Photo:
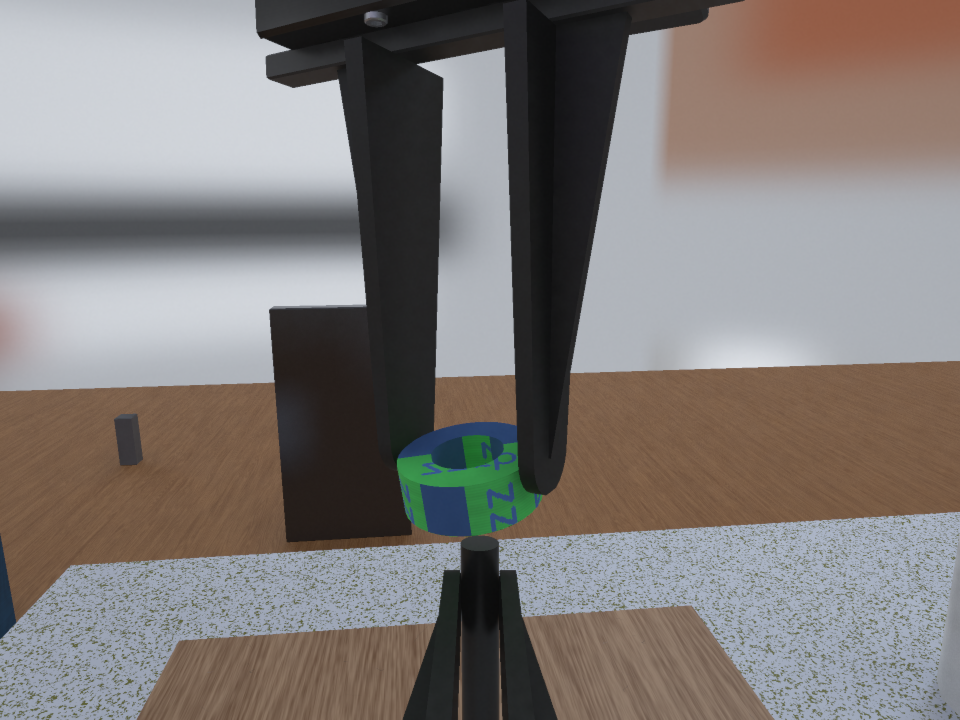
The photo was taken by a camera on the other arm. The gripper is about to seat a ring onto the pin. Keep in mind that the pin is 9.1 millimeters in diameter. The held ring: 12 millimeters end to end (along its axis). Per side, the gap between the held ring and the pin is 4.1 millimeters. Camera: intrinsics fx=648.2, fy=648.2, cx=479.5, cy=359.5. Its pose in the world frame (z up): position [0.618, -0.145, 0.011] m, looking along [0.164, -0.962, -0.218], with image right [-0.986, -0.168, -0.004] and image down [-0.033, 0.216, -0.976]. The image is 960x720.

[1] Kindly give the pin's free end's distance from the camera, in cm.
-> 15.9 cm

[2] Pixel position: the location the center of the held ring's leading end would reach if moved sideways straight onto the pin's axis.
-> (479, 502)

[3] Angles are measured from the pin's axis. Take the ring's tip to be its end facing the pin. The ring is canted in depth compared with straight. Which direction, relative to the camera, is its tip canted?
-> Away from the camera

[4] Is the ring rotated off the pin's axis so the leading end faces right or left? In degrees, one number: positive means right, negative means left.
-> 7

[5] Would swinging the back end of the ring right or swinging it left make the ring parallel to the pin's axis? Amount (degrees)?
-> right, 7°

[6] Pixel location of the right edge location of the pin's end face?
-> (498, 542)

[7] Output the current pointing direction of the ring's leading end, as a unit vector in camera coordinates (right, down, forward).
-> [0.13, 0.94, 0.30]

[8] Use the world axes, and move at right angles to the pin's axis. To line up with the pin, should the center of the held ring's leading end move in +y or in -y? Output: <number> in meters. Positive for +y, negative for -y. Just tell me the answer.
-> 0.0029

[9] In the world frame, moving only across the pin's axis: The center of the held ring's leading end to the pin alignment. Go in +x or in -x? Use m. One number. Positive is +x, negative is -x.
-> -0.0018

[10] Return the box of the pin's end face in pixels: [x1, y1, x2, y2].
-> [460, 535, 498, 551]

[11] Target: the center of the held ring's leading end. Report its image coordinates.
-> (474, 497)

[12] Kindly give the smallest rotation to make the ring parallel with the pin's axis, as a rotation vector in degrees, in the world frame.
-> [12, -5, -1]

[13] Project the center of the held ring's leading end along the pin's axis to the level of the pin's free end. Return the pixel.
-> (474, 537)

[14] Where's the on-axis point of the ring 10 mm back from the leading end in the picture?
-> (468, 460)

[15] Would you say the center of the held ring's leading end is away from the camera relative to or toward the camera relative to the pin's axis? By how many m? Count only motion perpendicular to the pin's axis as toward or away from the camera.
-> away, 0.0032 m

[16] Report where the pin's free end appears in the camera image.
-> (479, 543)

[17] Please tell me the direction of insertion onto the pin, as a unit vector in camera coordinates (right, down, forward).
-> [0.01, 0.99, 0.12]

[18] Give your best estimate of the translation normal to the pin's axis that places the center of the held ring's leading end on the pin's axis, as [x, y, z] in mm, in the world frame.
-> [-1.8, 2.9, 0.3]

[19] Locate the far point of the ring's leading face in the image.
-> (472, 465)
